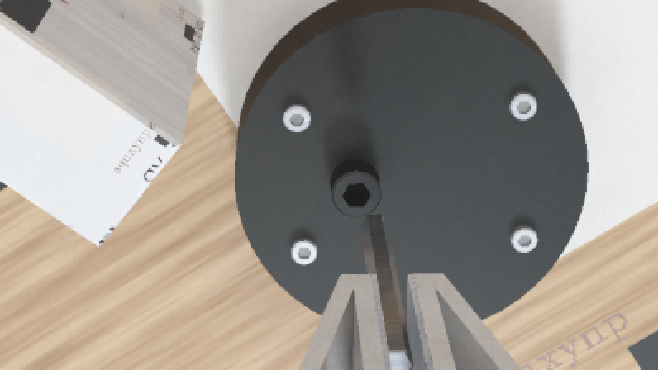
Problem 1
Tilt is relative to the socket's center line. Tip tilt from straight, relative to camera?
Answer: 2° away from the camera.
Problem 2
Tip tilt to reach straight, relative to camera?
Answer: 2° toward the camera.
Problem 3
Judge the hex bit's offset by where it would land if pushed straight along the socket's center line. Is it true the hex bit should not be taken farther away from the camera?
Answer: Yes
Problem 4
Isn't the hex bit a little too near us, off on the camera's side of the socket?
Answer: No
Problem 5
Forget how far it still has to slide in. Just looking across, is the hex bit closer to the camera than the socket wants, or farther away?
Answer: farther away
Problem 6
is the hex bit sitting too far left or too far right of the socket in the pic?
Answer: too far right
